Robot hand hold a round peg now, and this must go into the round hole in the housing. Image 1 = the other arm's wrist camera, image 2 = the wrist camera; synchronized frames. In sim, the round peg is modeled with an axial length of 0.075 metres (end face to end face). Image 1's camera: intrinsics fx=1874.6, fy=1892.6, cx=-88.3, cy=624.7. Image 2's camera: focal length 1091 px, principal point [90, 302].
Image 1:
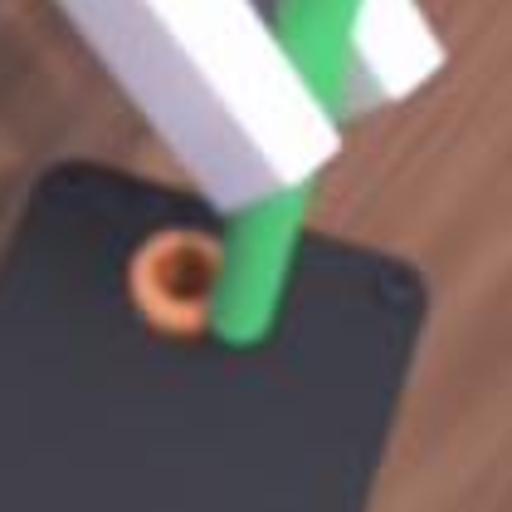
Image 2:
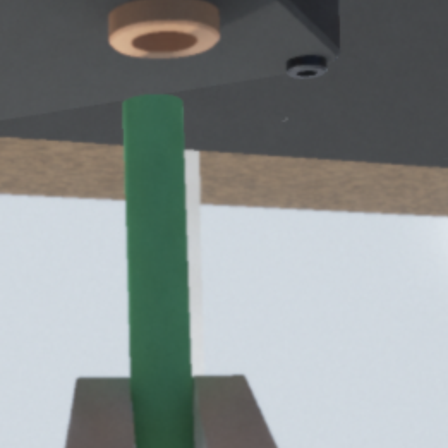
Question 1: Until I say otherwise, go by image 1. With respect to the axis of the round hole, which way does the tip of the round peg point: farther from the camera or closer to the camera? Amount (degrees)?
closer, 1°

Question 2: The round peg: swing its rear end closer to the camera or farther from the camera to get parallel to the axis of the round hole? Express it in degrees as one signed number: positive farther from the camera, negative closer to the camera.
-1

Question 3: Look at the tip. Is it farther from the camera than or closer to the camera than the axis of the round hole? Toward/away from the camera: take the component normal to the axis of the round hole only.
closer

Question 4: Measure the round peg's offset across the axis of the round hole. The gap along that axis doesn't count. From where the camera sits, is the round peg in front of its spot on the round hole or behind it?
in front

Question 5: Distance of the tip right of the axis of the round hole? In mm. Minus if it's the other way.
+9

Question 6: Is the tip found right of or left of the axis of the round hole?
right

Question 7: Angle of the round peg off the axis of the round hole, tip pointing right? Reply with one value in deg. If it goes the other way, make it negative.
+1

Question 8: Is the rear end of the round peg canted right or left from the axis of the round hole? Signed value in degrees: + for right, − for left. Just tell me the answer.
-1
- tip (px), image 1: [238, 313]
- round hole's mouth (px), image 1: [184, 274]
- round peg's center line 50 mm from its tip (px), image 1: [297, 92]
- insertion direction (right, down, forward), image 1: [0.01, 0.32, 0.95]
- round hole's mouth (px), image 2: [164, 42]
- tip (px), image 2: [152, 103]
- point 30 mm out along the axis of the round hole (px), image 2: [169, 263]
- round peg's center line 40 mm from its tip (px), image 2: [161, 381]
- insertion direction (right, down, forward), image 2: [-0.02, -1.00, 0.09]
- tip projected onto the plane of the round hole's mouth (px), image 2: [152, 67]
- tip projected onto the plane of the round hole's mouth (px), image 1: [232, 331]
